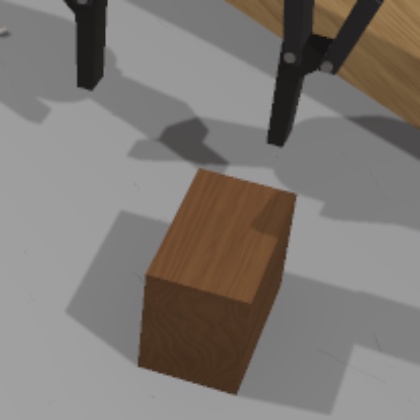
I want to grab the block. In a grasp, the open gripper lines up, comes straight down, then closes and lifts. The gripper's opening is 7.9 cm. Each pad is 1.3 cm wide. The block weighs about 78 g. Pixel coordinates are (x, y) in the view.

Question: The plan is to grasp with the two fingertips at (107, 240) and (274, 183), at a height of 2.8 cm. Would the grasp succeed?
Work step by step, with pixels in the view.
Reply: Way in: clear.
The fingers overlap it by 2.2 cm from their tips.
They meet a corner or a slope.
That's too steep for friction to hold.
Answer: No
